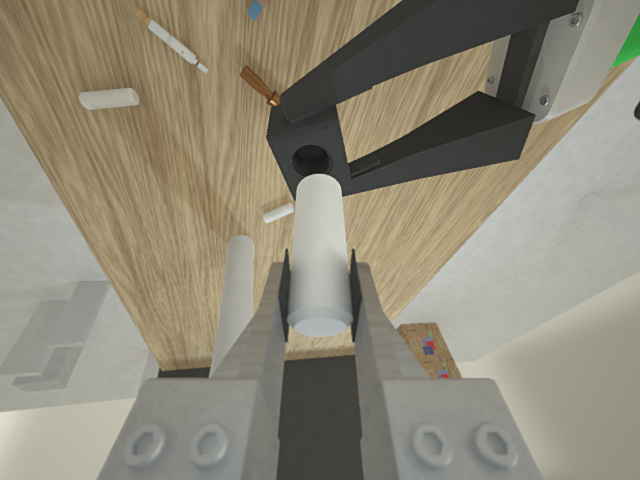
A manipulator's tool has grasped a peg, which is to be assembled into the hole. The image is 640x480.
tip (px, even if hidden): [318, 189]
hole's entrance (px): [310, 164]
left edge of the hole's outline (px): [291, 165]
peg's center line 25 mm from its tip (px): [319, 236]
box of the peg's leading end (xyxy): [301, 175, 335, 201]
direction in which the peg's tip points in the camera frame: [-0.01, -0.77, 0.63]
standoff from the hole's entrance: 23.6 mm
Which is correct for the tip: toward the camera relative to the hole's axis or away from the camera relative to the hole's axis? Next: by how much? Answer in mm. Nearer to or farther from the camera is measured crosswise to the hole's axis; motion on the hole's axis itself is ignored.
toward, 4.0 mm
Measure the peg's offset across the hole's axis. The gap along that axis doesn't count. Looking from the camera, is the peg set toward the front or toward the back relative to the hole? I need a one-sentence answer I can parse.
It is set toward the front.
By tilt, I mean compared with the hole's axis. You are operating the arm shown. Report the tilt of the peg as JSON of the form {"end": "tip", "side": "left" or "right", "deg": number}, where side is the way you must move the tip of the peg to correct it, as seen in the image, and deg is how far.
{"end": "tip", "side": "left", "deg": 2}
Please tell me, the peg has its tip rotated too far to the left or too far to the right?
Too far to the right.
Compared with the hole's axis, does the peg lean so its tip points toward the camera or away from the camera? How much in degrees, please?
0 degrees
